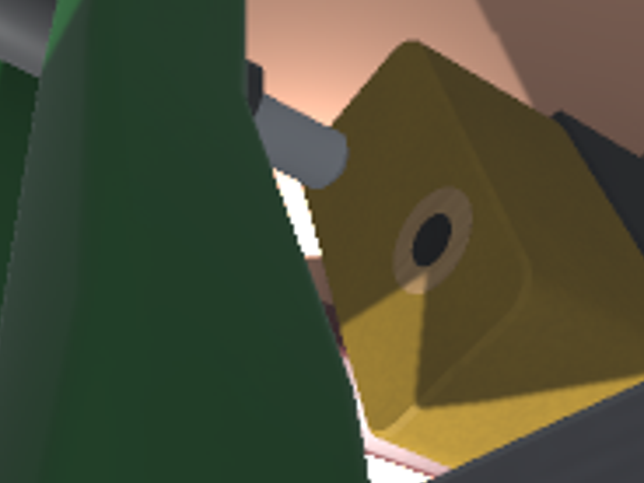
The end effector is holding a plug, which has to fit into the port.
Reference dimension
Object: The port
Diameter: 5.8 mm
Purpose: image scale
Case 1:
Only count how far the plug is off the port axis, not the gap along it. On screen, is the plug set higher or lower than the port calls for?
higher
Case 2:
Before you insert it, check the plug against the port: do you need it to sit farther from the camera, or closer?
Farther
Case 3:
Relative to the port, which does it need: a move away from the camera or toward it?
away
